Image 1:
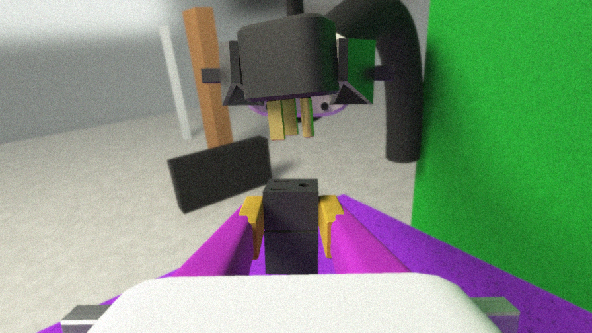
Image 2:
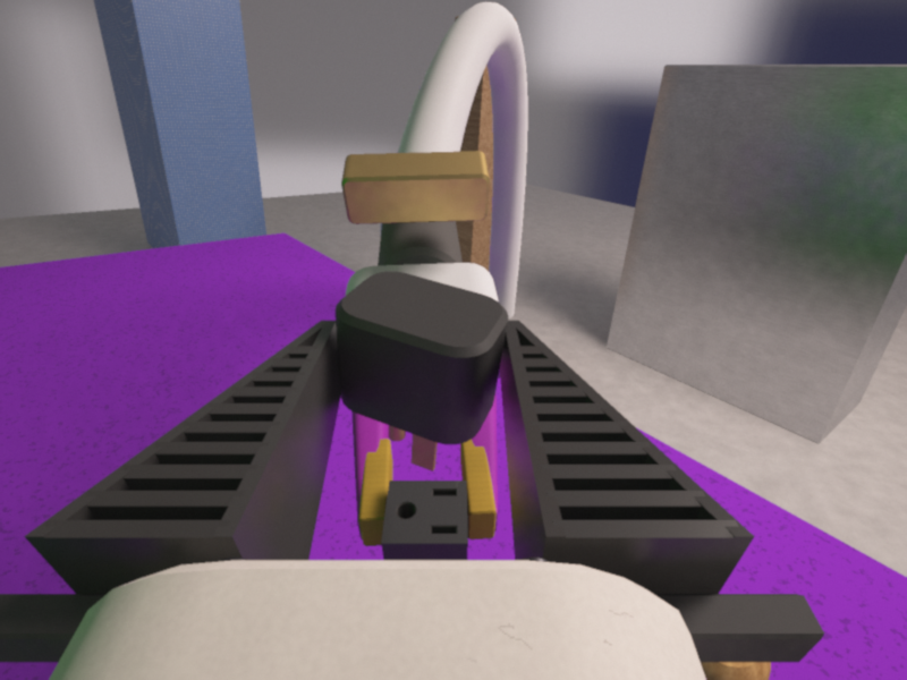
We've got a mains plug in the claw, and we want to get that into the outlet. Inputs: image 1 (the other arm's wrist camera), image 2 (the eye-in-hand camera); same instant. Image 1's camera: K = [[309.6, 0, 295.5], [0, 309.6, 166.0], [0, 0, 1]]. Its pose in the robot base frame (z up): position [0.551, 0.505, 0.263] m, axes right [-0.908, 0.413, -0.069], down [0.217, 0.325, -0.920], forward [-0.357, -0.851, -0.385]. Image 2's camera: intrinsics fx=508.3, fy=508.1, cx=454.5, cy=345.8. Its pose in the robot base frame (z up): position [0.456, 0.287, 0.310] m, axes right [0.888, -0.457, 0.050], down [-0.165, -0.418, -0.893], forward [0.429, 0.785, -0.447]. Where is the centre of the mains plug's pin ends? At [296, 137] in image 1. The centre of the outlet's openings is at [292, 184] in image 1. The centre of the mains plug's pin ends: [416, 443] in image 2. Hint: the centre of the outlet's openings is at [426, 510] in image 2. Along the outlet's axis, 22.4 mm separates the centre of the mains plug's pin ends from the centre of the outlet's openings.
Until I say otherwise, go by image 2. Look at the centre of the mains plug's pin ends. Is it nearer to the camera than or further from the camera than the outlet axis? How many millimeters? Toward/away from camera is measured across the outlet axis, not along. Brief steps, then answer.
Image 2: tip at [416, 443], outlet at [426, 510]
Image 1: tip at [296, 137], outlet at [292, 184]
Let g be the gap along the axis, d the offset away from image 2's camera, and s the offset to the right in image 2
s ≈ -1.8 mm
In image 2 it looks 17.5 mm out along the axis: 0.59 g + 0.81 d + 0.01 s = 17.5
In image 1 it looks 20.0 mm out along the axis: 0.96 g - 0.28 d - 0.01 s = 20.0
Solving: g = 22.4 mm, d = 5.3 mm
Answer: 5.3 mm further
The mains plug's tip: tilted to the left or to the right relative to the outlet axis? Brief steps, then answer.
Tip at [416, 443]
30 mm back along its center line: [420, 356]
If it were straight, that would be at [410, 356]
The difference has a component of 10.4 px to the right
At about 4.21 px/mm, that's 10.4 / 4.21 = 2.5 mm
Its tail end leans asin(2.5 / 30) = 5° that way, so its tip points to the left
Answer: Left
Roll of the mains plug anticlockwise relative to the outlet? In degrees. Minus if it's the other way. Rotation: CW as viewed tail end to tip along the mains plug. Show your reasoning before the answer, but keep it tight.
Across its tip, its midline runs from [389, 433] to [443, 453]
Matched to the outlet, that would run from [385, 441] to [445, 445]
So it's rolled about 22° clockwise
Answer: -22
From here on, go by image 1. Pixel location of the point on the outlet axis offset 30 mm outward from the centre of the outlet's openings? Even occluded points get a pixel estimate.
[291, 118]
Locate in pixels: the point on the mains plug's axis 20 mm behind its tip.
[291, 88]
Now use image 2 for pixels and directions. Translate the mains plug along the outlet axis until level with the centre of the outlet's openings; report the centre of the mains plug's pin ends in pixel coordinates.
[419, 495]
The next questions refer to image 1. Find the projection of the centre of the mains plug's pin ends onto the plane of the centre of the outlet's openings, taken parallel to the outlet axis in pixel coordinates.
[296, 188]
